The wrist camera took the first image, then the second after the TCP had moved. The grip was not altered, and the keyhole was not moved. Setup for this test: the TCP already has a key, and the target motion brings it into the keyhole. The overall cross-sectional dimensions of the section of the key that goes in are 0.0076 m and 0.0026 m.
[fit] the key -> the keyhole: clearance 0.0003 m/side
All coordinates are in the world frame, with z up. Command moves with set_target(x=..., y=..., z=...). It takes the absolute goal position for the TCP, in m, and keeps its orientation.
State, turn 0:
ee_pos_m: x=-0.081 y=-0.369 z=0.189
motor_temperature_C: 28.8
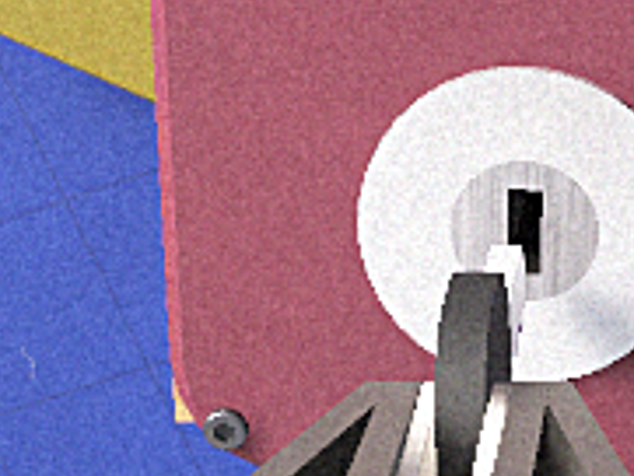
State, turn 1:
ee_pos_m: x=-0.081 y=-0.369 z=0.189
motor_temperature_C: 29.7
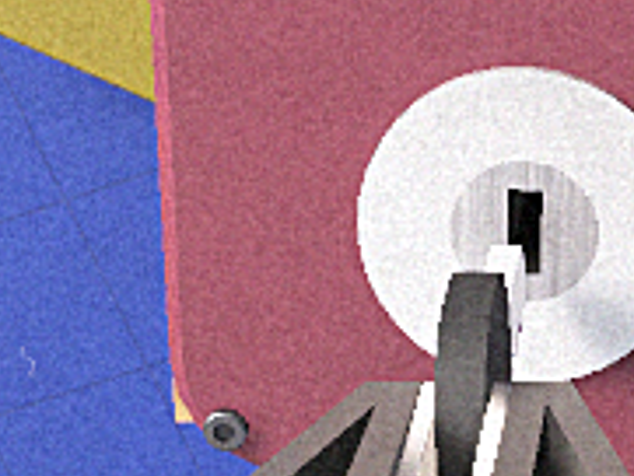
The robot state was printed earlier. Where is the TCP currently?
x=-0.081 y=-0.369 z=0.189
